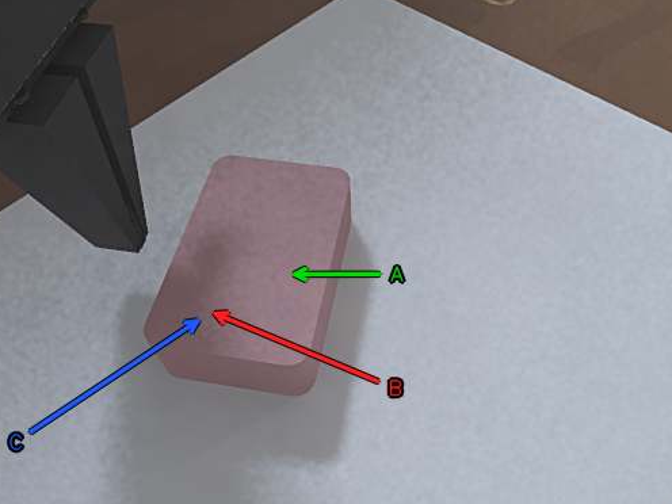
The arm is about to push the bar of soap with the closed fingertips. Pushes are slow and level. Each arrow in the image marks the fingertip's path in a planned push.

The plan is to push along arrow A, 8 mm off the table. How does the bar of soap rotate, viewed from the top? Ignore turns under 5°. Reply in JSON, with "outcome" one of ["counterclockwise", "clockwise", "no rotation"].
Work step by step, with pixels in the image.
The push goes from (379, 274) to (294, 274).
In the image, it goes mostly left.
The center of mass is at (261, 267). Projected to the push's height, it's at (262, 274).
The push's line passes through the center of mass.
Pushing left, through the center of mass, slides it with almost no turn.
Answer: {"outcome": "no rotation"}
